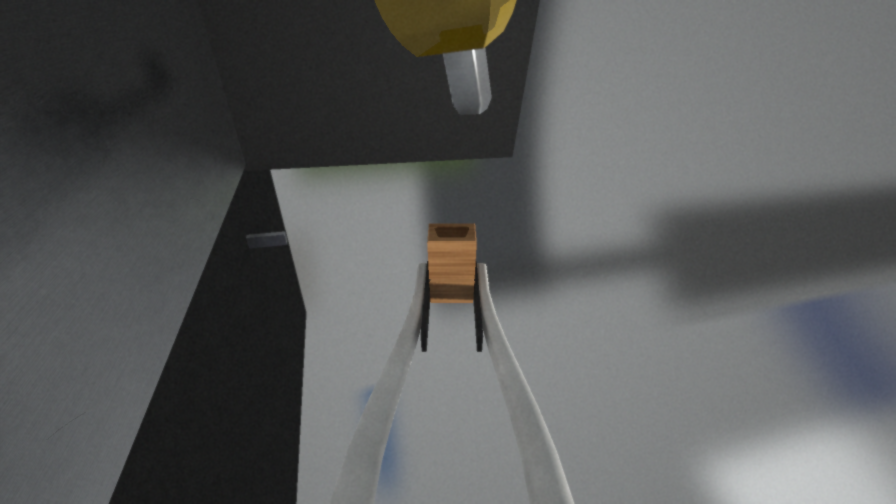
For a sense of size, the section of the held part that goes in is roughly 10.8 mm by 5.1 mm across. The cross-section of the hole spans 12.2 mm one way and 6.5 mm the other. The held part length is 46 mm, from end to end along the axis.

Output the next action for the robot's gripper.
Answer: Tilt the held part's rear end 11.7 degrees right, pivoting on its tip. Twist it 24.3 degrees counterclockwise, as seen from its rear end. Shift the held part 5.4 mm left. Then push it straight in.
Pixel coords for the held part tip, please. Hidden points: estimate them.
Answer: (471, 111)
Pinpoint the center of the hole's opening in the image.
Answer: (451, 231)
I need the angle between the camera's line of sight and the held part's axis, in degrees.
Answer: 70.2
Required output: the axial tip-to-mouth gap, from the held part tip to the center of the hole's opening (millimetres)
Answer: 41.3
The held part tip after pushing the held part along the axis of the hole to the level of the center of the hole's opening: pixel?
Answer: (467, 231)
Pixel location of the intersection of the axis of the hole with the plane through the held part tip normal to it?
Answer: (452, 112)
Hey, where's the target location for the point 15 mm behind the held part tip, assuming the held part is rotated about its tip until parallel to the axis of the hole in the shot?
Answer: (474, 50)
